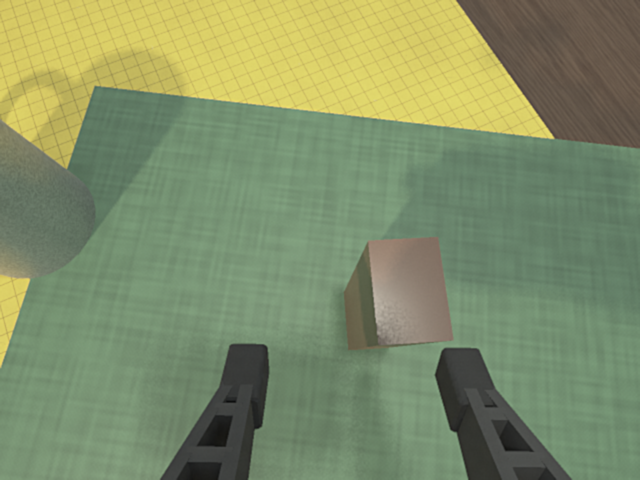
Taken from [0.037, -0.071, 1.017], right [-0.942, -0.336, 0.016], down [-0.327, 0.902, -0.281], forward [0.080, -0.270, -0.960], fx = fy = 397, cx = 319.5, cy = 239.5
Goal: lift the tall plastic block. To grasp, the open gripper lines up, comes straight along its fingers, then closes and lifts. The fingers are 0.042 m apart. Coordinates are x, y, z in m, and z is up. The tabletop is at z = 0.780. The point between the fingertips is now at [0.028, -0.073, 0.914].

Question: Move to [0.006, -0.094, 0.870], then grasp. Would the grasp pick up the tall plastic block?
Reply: Yes

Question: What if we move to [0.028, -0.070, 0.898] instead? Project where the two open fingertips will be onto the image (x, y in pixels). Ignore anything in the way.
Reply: [271, 368] and [417, 370]

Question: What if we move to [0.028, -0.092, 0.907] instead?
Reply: [297, 290] and [447, 293]
